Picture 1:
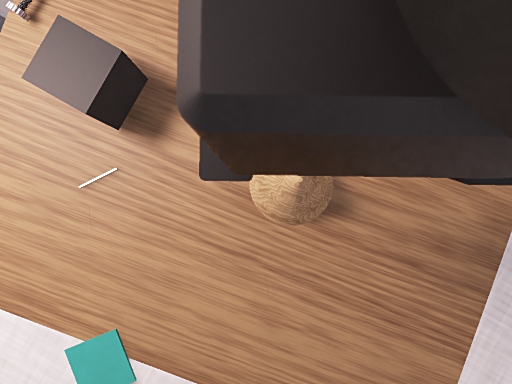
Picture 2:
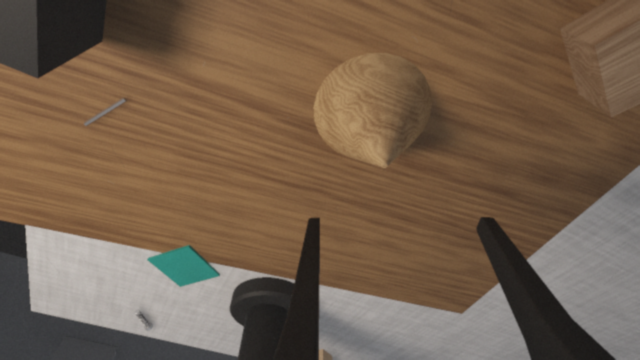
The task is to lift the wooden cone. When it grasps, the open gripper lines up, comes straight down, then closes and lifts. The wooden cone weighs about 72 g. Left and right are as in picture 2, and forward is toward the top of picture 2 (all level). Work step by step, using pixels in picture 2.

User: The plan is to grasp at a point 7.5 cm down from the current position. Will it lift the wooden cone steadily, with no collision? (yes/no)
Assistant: Open fingertips: (321, 131) and (432, 130)
Their height above the table: 4.2 cm
Way in: clear.
The fingers overlap it by 1.6 cm from their tips.
They meet a corner or a slope.
That's too steep for friction to hold.
Answer: no
